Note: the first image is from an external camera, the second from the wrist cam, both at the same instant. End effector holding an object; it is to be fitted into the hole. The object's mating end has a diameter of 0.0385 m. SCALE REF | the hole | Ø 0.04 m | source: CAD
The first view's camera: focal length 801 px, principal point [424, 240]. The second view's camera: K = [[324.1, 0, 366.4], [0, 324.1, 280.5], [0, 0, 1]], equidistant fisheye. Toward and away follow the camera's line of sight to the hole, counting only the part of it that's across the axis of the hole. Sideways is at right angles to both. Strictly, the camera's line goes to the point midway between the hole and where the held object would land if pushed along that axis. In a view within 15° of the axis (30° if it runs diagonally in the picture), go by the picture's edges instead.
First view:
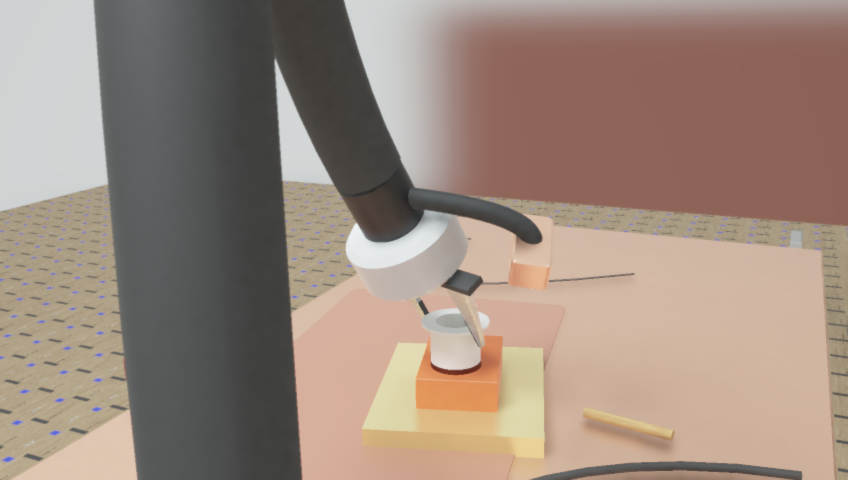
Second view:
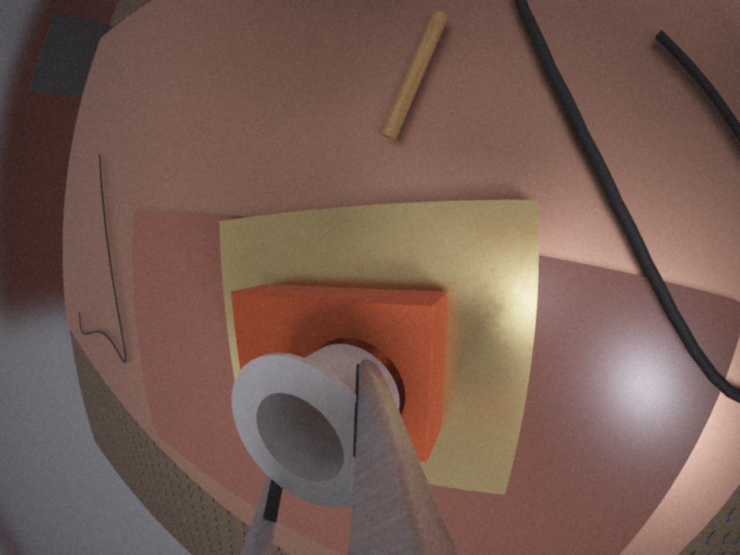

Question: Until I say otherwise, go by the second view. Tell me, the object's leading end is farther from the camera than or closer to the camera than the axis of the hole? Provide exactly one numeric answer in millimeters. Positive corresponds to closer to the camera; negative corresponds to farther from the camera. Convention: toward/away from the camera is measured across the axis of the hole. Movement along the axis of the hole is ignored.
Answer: -0.2
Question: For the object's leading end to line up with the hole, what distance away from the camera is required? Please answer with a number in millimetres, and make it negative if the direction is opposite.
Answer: -0.2
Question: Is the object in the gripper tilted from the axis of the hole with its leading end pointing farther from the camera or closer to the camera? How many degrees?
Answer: 0°
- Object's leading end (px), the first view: [455, 359]
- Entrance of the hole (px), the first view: [456, 364]
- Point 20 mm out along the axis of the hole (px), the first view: [455, 340]
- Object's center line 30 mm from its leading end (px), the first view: [455, 323]
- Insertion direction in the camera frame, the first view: [0.02, 0.96, 0.27]
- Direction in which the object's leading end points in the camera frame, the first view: [0.02, 0.96, 0.27]
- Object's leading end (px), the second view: [348, 394]
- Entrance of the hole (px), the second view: [353, 388]
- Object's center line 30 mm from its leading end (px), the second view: [300, 436]
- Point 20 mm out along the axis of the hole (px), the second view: [325, 413]
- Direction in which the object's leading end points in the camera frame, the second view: [0.41, -0.13, 0.90]
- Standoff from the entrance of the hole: 4.1 mm
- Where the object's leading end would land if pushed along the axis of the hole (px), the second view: [353, 389]
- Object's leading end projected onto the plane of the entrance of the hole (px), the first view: [455, 364]
